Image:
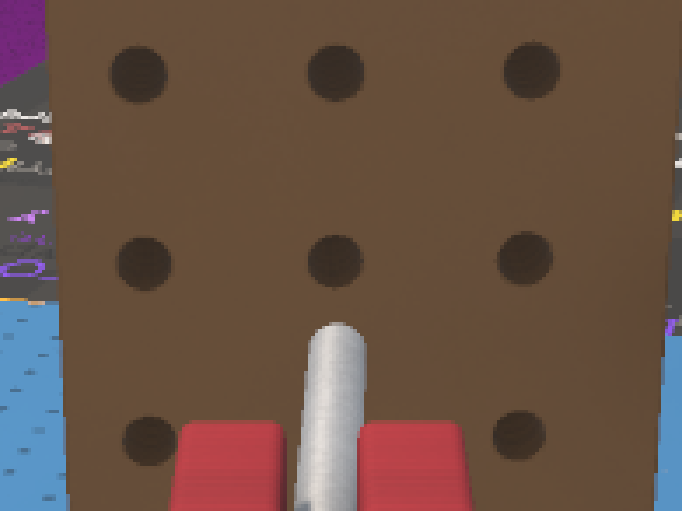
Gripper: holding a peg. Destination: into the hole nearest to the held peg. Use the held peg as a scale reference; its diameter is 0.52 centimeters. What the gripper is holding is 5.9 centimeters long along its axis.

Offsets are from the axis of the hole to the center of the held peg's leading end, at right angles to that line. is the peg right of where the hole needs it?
no
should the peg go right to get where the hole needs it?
yes
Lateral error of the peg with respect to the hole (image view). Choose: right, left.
Left
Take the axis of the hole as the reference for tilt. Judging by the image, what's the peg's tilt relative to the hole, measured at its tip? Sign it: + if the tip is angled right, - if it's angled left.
4.4°
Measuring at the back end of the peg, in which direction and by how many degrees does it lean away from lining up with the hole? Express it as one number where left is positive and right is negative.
+4.4°
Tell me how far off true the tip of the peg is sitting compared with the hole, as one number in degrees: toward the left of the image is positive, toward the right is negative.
-4.4°
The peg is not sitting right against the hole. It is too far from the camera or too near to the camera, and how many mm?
Too far from the camera, by 1.7 mm.
